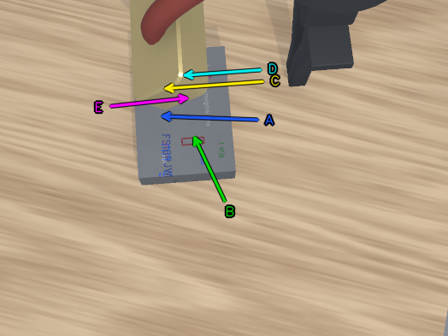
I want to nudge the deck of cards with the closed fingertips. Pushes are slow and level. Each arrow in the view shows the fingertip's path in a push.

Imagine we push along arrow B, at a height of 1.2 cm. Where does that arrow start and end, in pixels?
From [224, 200] to [194, 137]

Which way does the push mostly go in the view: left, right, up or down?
up

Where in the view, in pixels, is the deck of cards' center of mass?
[183, 115]

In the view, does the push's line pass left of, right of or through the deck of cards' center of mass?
Through it

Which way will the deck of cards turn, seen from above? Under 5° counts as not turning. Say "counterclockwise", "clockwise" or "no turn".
no turn
